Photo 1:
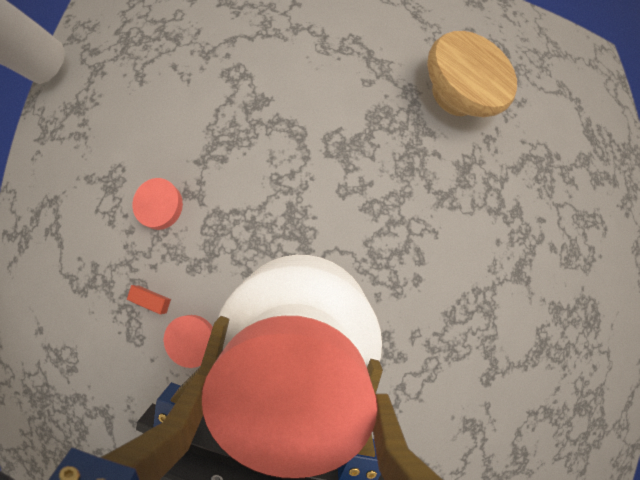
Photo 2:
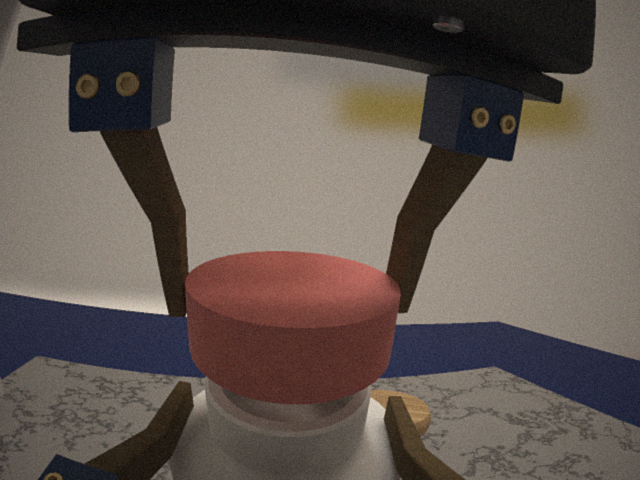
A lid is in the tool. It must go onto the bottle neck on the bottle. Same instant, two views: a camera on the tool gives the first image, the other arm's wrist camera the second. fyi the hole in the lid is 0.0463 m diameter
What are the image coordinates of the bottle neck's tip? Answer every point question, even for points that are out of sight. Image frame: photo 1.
(293, 373)

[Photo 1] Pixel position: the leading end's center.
(291, 387)

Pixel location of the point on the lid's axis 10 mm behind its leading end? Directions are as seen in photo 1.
(289, 402)

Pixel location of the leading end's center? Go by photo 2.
(290, 342)

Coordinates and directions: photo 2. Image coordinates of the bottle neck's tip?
(288, 376)

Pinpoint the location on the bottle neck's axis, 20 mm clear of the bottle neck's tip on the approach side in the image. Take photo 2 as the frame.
(291, 309)

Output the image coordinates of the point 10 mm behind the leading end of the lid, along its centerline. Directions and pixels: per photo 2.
(292, 306)

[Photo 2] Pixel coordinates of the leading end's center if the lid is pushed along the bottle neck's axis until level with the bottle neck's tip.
(289, 376)

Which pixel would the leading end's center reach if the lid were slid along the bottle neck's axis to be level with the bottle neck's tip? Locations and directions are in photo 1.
(293, 373)

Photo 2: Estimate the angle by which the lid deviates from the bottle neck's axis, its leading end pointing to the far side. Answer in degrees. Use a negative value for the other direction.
0

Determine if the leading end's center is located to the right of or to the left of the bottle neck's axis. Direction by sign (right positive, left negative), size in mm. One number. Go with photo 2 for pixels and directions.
0

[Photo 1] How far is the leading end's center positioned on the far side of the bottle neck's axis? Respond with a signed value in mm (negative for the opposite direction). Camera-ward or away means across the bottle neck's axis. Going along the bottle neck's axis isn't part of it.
0
